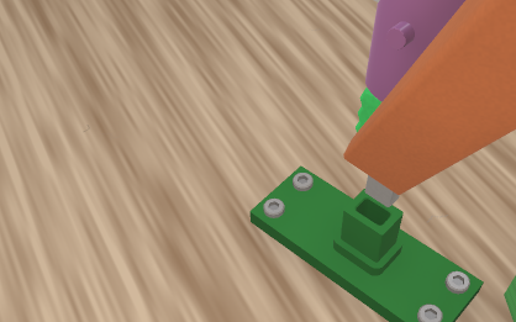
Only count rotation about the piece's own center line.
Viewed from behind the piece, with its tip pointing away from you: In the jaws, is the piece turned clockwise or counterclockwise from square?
clockwise

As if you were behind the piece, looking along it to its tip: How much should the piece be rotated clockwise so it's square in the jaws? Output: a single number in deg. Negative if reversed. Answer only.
-18

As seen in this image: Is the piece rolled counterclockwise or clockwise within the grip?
clockwise

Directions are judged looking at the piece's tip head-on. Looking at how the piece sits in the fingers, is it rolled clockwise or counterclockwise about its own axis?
counterclockwise
